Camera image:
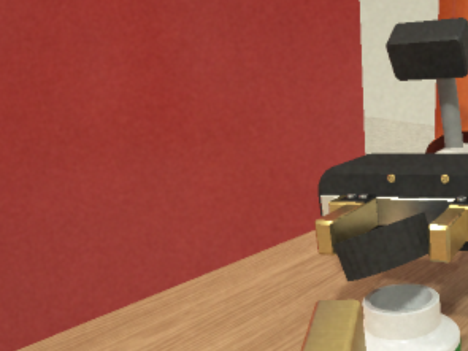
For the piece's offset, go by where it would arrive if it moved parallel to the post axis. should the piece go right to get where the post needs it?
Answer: yes
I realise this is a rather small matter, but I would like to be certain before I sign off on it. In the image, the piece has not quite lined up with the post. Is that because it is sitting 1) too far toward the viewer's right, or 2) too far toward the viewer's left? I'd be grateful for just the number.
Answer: 2
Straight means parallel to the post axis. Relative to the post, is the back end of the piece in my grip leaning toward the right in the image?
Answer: No
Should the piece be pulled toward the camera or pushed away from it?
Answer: pushed
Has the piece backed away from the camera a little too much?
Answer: No
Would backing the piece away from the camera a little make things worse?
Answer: No
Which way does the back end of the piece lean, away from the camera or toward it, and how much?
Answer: Away from the camera, 15 degrees.
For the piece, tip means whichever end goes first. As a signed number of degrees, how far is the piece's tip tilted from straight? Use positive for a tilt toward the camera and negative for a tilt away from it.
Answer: +15°
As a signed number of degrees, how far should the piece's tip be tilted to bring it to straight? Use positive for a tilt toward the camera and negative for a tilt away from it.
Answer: -15°
